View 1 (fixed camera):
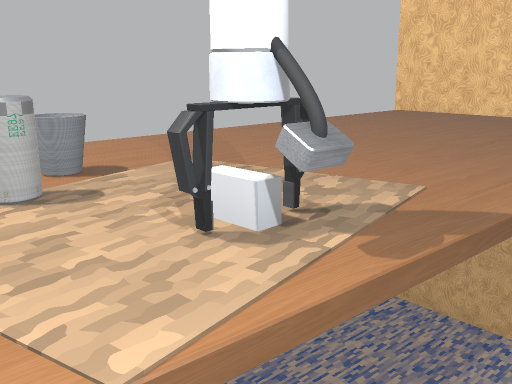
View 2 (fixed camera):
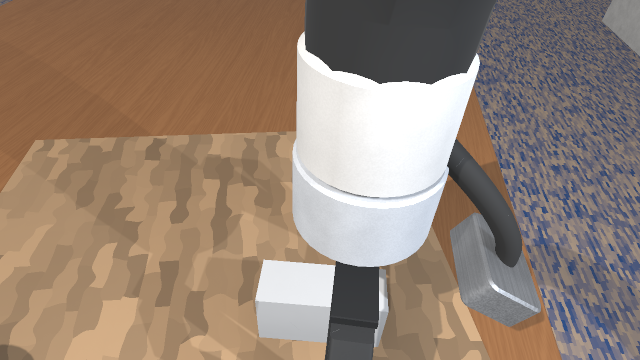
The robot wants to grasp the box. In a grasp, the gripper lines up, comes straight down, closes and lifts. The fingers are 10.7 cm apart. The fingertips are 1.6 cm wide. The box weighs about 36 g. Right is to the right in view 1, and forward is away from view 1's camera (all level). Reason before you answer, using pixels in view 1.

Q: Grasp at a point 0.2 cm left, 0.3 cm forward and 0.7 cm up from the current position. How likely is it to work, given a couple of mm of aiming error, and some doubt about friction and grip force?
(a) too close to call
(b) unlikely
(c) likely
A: Open fingertips: (206, 219) and (286, 200)
Their height above the table: 1.3 cm
Way in: clear.
The fingers overlap it by 3.6 cm from their tips.
Width at the pads: 3.3 cm
Once gripped, the pads press on it head-on.
Weight: about 36 g
Center of mass: (238, 196), 1.4 cm horizontally from the middle of where it's gripped
The pads can hold that.
Answer: c
